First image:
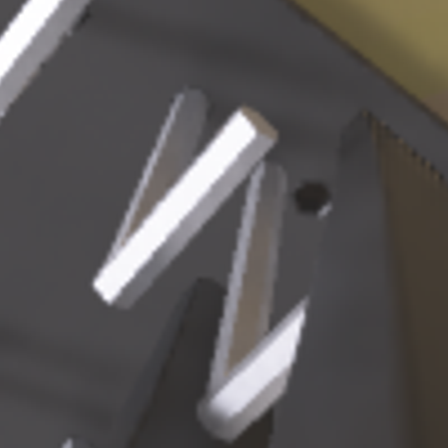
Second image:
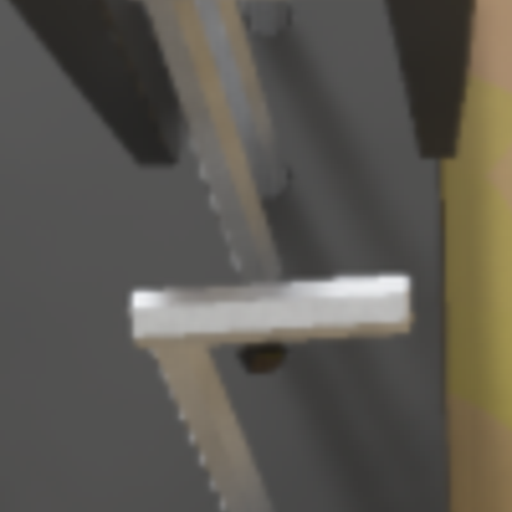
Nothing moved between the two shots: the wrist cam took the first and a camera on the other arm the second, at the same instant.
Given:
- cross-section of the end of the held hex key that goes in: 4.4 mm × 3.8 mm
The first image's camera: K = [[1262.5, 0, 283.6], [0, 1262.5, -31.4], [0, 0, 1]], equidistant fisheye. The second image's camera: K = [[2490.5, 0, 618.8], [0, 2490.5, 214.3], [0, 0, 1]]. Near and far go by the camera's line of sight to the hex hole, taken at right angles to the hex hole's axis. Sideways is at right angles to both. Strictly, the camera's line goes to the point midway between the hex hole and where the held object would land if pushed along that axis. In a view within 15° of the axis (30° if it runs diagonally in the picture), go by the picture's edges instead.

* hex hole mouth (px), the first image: (312, 199)
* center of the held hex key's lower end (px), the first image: (269, 176)
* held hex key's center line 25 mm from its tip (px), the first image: (255, 263)
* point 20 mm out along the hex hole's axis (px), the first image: (307, 266)
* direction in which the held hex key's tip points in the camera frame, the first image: [0.05, -0.21, 0.98]
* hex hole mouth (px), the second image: (263, 351)
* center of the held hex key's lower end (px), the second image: (260, 273)
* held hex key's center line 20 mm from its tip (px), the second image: (226, 175)
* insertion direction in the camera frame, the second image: [0.02, 0.47, 0.88]
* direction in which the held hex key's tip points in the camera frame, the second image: [0.02, 0.47, 0.88]
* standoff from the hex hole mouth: 4 mm
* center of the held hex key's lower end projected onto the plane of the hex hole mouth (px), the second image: (265, 289)
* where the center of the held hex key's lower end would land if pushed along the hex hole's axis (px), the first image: (271, 166)
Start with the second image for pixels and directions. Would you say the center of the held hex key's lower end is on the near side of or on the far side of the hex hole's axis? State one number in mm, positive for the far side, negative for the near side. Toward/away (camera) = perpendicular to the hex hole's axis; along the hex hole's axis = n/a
6
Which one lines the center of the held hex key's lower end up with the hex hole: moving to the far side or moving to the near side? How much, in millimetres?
6 mm to the near side
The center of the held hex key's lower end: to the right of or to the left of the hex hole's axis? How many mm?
2 mm right
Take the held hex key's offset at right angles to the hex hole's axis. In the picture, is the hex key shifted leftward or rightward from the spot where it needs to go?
It's shifted rightward.
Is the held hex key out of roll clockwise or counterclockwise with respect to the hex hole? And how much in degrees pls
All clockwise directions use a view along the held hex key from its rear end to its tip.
Can't tell exactly from this view: somewhere between 6.0° clockwise and 24.0° counterclockwise. I'd look again from closer, or from another side.
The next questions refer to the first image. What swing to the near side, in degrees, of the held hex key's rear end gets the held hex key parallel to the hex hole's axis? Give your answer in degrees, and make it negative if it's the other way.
0.0
